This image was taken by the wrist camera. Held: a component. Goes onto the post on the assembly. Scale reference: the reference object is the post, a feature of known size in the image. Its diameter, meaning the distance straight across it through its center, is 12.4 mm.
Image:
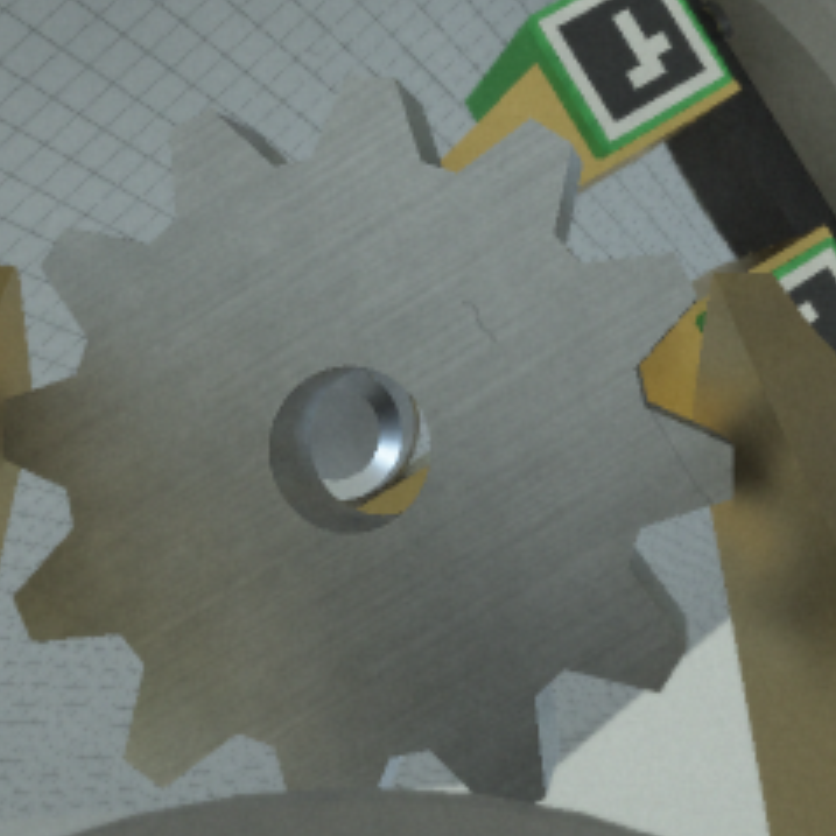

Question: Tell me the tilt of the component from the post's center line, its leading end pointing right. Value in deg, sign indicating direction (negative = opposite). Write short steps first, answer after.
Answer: Leading end at [382, 439]
10 mm back along its center line: [360, 445]
If it were straight, that would be at [383, 445]
The difference has a component of 23.6 px left
At about 12.49 px/mm, that's 23.6 / 12.49 = 1.9 mm
Its rear end leans asin(1.9 / 10) = 11° that way, so its leading end points right
=> +11
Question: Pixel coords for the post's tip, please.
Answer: [334, 433]
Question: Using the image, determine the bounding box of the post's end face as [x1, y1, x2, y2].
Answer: [289, 388, 380, 480]
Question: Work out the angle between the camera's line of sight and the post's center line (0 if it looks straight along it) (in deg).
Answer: 3
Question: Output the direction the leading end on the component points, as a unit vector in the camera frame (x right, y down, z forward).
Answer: [0.14, 0.14, 0.98]
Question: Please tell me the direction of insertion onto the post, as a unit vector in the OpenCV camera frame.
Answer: [-0.05, 0.15, 0.99]
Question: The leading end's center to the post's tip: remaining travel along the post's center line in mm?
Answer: Can't tell exactly when looking along the axis: probably 6 to 22 mm. A look from the side would settle it.
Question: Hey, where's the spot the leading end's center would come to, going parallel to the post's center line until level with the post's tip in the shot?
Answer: [381, 434]
